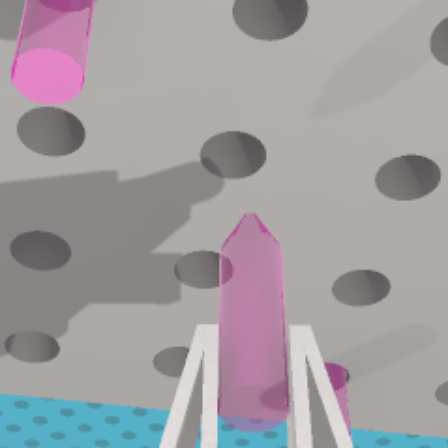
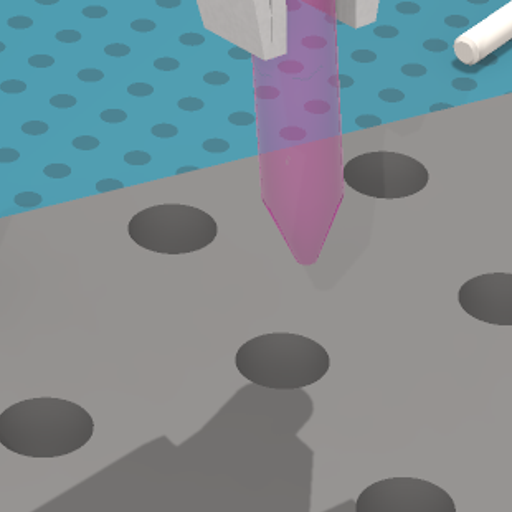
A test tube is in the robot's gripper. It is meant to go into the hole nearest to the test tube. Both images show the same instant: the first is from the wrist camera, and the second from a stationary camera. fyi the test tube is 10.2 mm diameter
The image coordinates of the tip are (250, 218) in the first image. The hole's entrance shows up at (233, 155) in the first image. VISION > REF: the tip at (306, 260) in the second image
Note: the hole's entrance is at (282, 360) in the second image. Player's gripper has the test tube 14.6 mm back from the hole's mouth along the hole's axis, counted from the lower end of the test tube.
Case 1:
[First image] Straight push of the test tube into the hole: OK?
Not yet. Swing the test tube's tail end 7° away from the camera, pivoting on its tip. Move the test tube 0.29 cm left. Then push it straight in.
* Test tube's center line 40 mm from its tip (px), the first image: (253, 401)
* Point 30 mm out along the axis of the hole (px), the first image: (233, 286)
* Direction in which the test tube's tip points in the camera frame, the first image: [0.01, -0.63, 0.78]
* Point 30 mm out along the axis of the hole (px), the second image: (288, 160)
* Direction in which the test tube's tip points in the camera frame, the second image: [0.01, 0.83, 0.55]
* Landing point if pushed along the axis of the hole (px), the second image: (303, 354)
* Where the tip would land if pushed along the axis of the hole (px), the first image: (249, 157)

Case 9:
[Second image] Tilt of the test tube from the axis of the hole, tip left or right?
Right

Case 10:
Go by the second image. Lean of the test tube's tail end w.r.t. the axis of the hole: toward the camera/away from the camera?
Away

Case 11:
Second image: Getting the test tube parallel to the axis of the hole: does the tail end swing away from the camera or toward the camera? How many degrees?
Toward, 6°
